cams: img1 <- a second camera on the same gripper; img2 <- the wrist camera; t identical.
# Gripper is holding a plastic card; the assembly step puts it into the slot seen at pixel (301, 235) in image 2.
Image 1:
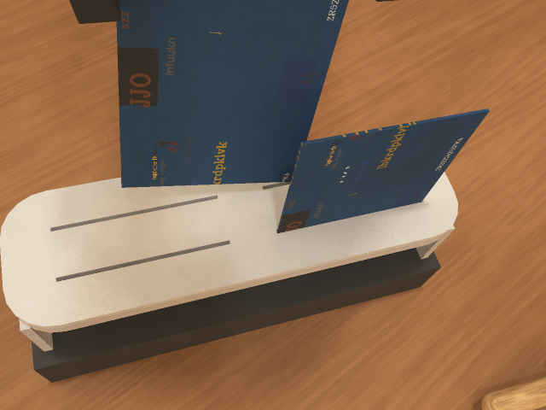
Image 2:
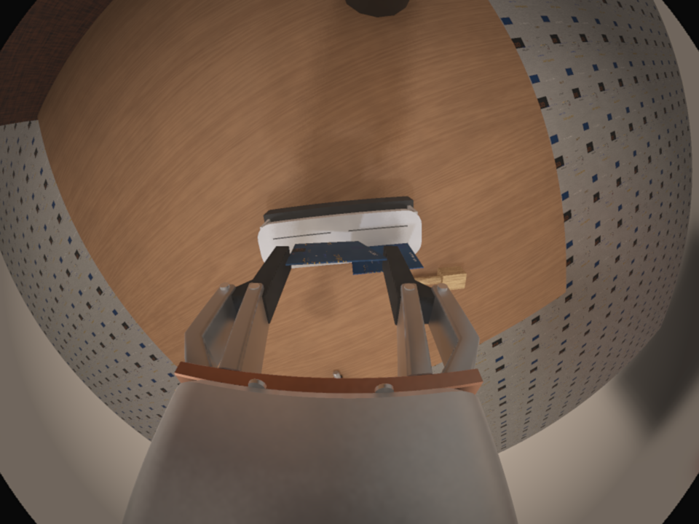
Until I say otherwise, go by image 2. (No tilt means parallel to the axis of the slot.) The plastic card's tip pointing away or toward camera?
away
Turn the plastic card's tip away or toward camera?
toward
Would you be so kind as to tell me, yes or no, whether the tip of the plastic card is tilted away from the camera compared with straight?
Yes
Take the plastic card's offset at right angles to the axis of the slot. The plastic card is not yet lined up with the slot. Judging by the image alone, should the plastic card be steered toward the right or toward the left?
Toward the left
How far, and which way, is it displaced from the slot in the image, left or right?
23.4 mm right
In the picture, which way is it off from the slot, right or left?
right
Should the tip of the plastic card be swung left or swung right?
It should be swung right.
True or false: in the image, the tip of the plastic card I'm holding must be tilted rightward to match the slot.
True
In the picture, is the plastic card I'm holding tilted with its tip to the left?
Yes
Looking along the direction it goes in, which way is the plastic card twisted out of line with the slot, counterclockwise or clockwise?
It's twisted 5.1° clockwise out of line.
